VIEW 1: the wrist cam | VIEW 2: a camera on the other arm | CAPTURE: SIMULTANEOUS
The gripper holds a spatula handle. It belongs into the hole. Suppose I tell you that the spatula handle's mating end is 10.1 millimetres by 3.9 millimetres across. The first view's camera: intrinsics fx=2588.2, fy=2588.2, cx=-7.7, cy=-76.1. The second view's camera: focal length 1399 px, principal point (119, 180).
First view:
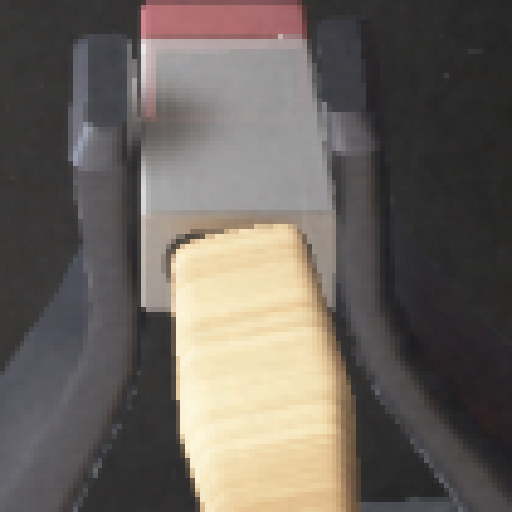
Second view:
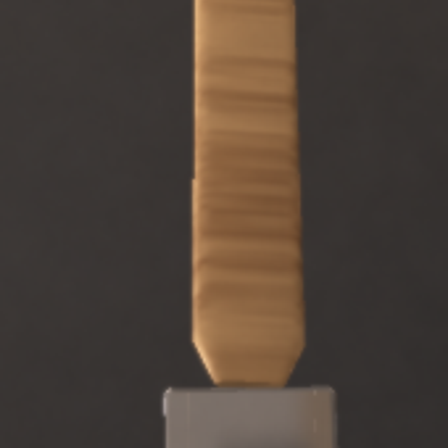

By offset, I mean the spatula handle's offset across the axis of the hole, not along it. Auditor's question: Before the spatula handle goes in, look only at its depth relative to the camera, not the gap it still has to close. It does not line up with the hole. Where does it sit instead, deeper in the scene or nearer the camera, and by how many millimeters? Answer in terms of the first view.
Nearer the camera, 2 mm
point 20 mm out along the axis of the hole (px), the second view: (245, 169)
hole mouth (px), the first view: (239, 263)

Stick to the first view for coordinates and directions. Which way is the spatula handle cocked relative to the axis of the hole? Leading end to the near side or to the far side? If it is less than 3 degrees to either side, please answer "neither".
far side

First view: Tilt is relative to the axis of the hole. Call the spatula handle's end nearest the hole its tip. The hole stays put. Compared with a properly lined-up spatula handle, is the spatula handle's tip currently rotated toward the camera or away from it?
The tip is rotated 12° away from the camera.
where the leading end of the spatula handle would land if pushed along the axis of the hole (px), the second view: (250, 393)
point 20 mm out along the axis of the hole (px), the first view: (249, 395)
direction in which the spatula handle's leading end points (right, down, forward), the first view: [0.05, -0.11, 0.99]
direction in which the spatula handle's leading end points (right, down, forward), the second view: [-0.03, 0.90, -0.43]
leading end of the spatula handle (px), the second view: (249, 385)

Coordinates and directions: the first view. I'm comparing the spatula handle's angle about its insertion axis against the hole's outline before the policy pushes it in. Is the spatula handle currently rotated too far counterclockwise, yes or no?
Yes.
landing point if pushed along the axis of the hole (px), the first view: (238, 242)
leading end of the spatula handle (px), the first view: (238, 246)
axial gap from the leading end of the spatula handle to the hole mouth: 1 mm
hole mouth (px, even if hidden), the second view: (250, 391)

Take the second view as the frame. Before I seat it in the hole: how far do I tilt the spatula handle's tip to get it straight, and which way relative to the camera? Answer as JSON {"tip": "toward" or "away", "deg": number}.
{"tip": "away", "deg": 12}

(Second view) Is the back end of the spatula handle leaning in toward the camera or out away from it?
away
